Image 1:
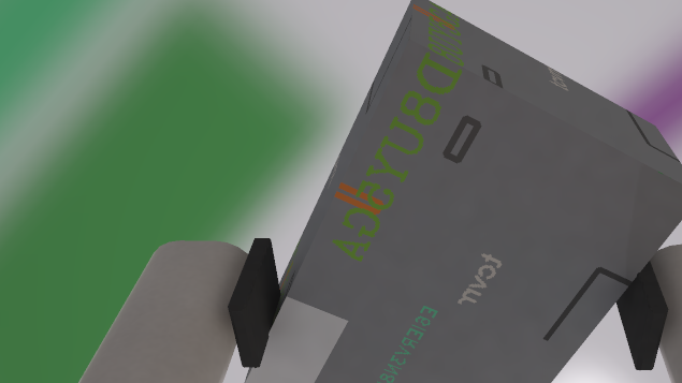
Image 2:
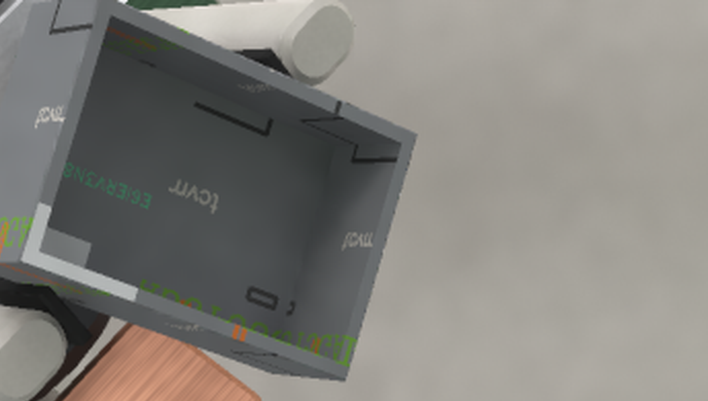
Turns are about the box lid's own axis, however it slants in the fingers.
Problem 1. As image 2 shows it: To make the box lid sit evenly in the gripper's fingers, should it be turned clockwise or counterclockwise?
clockwise

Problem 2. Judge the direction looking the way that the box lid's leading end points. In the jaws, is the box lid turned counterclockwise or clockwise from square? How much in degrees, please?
clockwise, 27.4°

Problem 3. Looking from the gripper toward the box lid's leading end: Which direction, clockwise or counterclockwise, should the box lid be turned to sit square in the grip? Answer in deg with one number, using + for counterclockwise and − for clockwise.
27.4

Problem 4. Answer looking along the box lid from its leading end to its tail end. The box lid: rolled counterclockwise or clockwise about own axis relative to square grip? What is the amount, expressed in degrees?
counterclockwise, 27.4°
